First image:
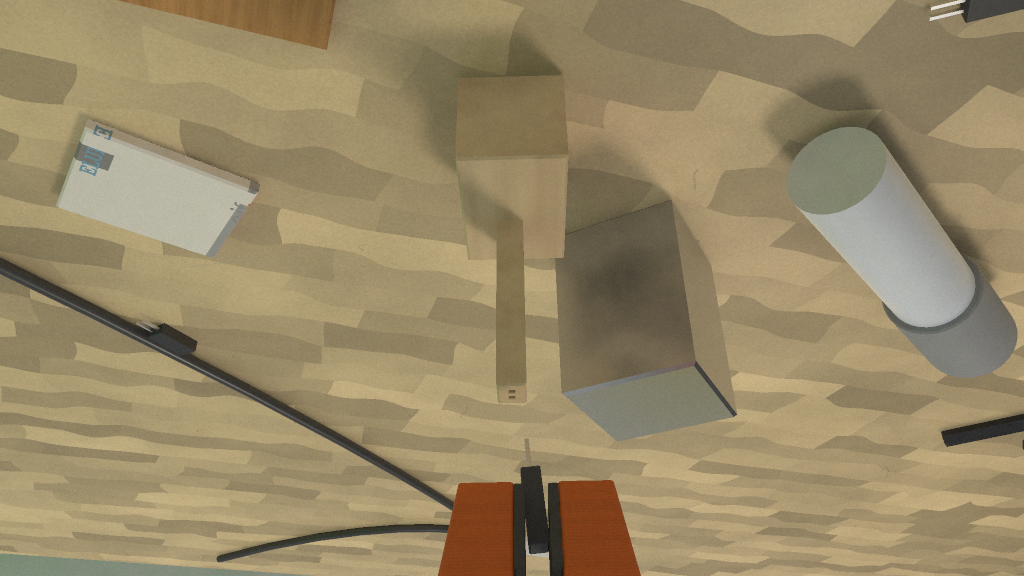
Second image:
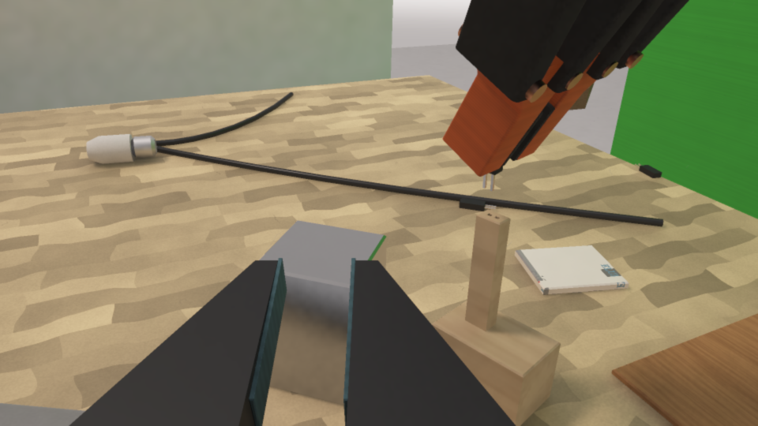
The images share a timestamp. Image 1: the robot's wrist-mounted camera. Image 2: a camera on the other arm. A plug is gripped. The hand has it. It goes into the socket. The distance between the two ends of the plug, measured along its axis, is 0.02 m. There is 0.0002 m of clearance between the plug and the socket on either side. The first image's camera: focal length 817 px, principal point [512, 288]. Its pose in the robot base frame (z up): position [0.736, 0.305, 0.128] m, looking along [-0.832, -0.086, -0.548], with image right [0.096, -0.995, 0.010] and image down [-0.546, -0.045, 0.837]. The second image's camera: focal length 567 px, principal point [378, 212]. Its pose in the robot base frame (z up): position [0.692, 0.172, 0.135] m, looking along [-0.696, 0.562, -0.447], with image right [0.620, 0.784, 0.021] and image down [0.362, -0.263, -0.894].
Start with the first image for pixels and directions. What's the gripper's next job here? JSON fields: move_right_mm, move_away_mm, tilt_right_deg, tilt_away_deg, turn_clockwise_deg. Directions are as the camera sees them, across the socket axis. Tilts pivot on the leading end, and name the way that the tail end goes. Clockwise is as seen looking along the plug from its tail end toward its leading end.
{"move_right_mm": -2.6, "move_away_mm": -1.2, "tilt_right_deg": -5, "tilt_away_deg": 1, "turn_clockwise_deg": 0}
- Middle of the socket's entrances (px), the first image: [511, 394]
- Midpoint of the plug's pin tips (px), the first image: [526, 442]
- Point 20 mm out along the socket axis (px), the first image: [513, 498]
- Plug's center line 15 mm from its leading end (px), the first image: [536, 522]
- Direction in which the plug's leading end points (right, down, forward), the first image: [-0.10, -0.82, 0.57]
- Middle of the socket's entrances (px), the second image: [493, 216]
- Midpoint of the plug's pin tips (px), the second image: [488, 189]
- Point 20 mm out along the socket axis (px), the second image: [501, 151]
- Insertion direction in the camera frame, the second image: [-0.02, 0.89, 0.45]
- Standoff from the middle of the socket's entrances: 0.9 cm
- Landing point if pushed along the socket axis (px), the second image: [484, 217]
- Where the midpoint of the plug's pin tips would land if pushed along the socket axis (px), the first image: [525, 397]
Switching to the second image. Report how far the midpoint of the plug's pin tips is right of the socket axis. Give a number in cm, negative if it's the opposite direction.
-0.2
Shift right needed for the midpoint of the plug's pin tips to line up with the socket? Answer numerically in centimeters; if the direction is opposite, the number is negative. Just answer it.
0.2
